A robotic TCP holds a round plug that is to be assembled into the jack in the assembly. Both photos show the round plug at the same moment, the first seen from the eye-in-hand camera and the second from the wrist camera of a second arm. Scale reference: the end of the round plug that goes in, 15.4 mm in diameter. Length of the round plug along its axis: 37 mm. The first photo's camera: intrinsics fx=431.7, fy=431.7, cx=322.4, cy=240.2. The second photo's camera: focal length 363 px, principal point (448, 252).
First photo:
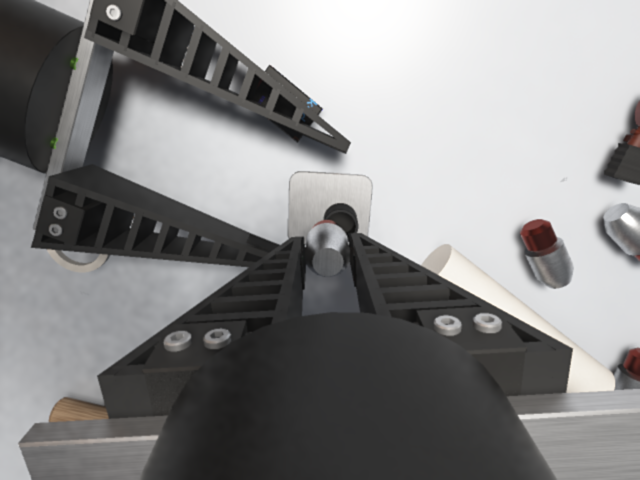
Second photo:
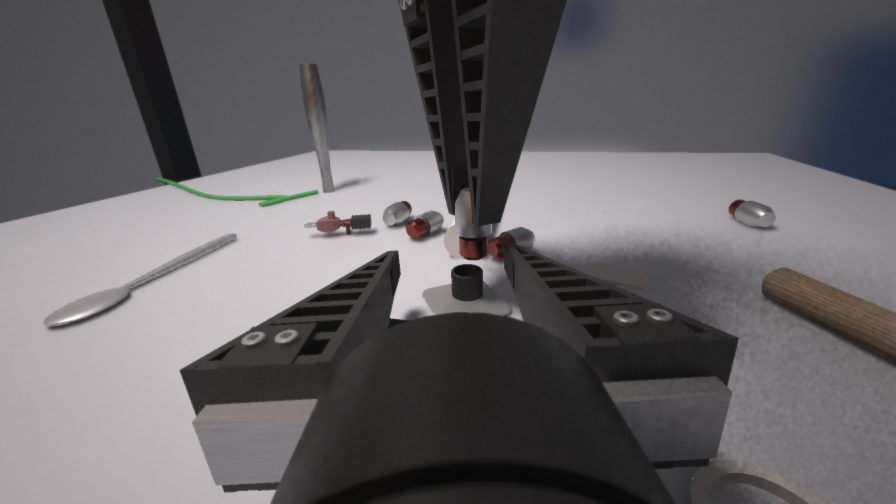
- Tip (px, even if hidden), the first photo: (326, 233)
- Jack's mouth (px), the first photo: (340, 226)
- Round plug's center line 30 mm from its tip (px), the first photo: (327, 256)
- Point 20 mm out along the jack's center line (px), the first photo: (340, 238)
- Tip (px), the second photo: (473, 257)
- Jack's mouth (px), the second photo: (467, 270)
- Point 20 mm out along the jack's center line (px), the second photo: (466, 237)
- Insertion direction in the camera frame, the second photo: [0.03, 0.92, 0.39]
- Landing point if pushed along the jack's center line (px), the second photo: (473, 275)
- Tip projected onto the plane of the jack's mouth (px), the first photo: (326, 227)

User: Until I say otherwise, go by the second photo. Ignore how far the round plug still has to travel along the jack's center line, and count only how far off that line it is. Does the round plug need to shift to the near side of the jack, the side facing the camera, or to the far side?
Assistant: far

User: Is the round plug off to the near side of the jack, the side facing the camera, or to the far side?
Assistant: near

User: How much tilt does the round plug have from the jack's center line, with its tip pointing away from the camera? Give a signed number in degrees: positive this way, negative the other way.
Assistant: -3

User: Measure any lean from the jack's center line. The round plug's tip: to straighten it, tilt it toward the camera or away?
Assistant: Away, by 3°.

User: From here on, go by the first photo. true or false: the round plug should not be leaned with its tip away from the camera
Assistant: false

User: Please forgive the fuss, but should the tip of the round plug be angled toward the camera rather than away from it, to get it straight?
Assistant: No
